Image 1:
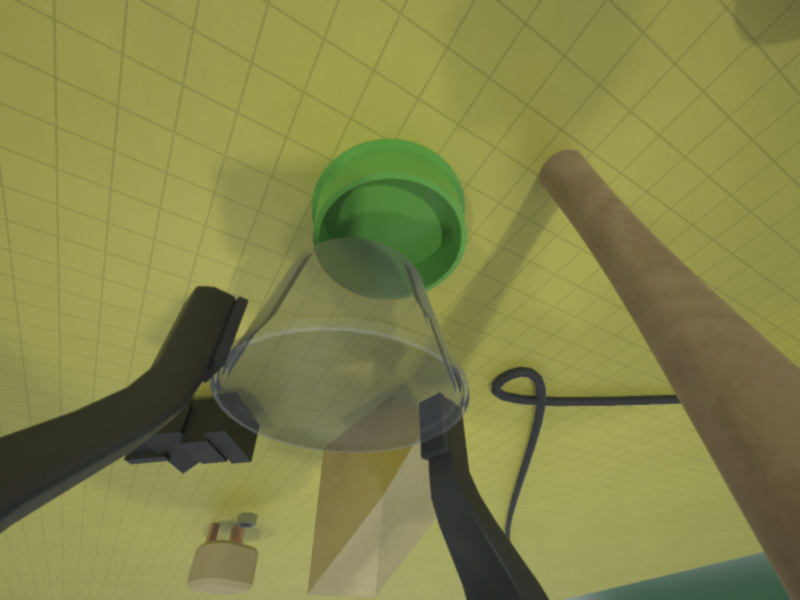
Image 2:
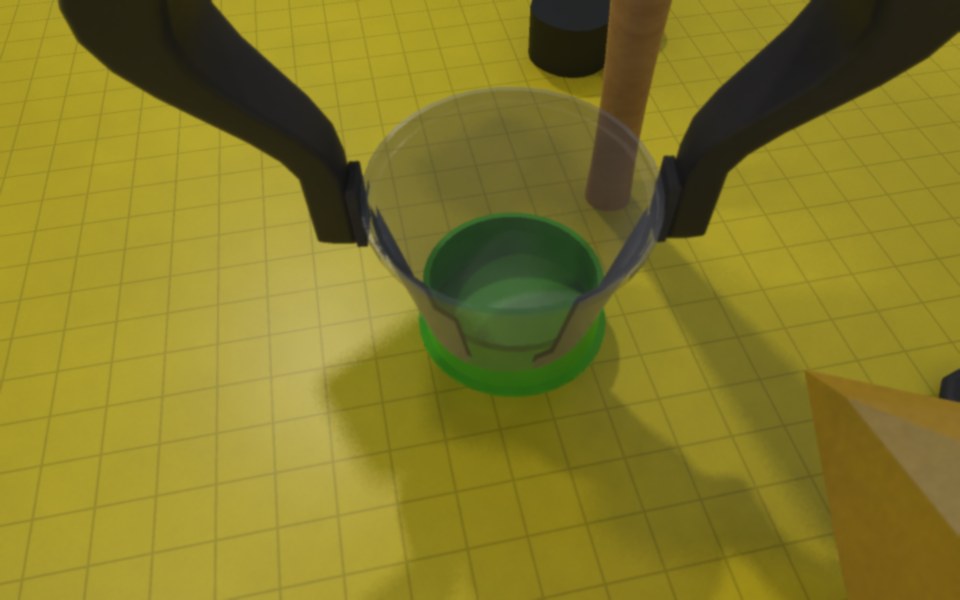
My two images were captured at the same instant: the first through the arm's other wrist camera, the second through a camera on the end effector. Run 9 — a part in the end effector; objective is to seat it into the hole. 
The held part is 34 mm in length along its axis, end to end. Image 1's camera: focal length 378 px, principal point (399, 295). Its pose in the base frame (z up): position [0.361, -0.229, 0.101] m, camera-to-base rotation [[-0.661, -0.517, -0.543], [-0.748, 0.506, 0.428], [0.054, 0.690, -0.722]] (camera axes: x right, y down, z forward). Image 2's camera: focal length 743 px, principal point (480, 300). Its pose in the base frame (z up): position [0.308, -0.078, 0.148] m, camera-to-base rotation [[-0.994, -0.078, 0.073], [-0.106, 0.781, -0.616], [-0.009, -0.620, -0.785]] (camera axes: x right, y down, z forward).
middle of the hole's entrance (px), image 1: (390, 245)
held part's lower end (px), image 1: (355, 290)
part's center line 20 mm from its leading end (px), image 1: (349, 351)
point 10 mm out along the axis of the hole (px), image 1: (392, 268)
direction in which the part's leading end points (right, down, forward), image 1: [0.00, -0.73, 0.69]
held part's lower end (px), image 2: (508, 296)
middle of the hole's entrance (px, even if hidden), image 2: (513, 276)
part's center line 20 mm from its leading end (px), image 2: (510, 236)
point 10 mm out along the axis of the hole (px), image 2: (514, 247)
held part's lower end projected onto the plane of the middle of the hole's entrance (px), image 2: (507, 321)
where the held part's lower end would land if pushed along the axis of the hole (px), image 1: (356, 269)
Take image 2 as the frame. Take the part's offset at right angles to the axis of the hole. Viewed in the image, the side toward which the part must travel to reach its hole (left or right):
Right
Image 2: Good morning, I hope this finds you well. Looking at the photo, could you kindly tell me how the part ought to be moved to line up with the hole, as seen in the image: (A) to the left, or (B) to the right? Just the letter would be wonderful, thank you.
B
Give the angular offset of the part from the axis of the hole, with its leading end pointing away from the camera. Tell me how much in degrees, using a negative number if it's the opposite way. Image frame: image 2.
+4
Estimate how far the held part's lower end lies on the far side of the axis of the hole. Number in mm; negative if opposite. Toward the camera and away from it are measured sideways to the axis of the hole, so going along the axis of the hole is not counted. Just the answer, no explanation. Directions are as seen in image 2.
-13.0
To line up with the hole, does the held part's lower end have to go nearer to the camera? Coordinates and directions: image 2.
no
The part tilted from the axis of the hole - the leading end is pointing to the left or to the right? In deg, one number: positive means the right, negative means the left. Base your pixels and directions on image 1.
+3
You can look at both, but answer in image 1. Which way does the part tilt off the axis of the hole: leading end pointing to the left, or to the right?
right
